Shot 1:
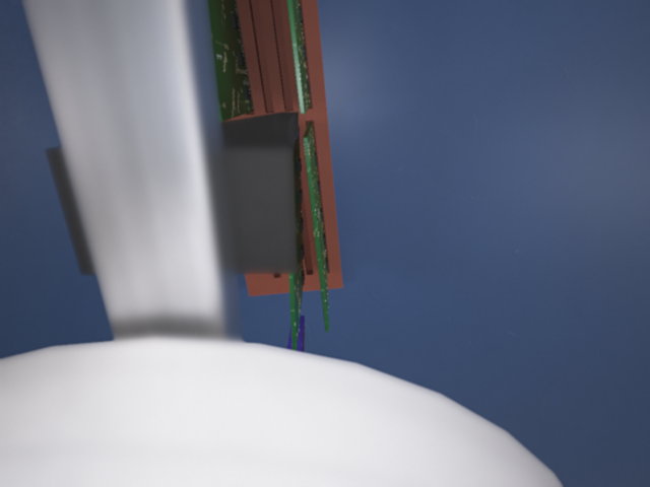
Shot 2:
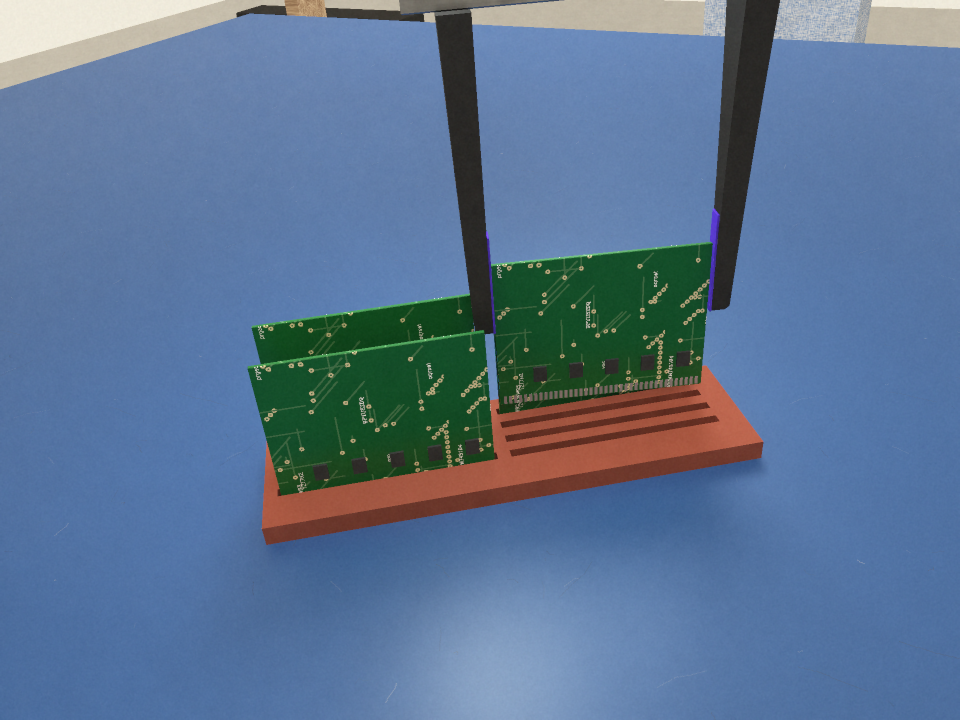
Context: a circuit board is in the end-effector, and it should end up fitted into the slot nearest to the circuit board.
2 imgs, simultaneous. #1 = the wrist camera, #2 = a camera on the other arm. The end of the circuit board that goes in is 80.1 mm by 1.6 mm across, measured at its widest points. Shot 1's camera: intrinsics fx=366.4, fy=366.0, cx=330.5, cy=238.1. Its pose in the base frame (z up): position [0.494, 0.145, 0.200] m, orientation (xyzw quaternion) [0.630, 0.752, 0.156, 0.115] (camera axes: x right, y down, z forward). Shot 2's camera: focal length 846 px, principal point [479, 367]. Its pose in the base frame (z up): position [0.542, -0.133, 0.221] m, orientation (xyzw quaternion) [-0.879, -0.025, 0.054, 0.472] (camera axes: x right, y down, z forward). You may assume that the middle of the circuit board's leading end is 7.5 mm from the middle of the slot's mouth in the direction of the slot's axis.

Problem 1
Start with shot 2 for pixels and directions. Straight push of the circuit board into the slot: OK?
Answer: No. Roll the circuit board 5° counterclockwise, as seen from its tail end. Then slide it straight in.
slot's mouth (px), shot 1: [301, 204]
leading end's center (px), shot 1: [300, 208]
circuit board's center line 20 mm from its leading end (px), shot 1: [297, 221]
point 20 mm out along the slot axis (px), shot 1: [298, 217]
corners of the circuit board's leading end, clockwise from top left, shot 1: [295, 129], [299, 129], [303, 276], [300, 276]
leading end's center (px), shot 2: [600, 393]
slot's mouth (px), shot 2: [601, 408]
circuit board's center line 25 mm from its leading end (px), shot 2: [601, 339]
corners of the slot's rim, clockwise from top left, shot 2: [500, 422], [697, 389], [701, 394], [502, 428]
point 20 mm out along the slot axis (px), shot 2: [601, 366]
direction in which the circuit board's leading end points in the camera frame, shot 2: [0.07, 0.83, 0.55]
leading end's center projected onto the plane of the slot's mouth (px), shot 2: [600, 408]
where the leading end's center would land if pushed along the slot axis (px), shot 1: [300, 203]
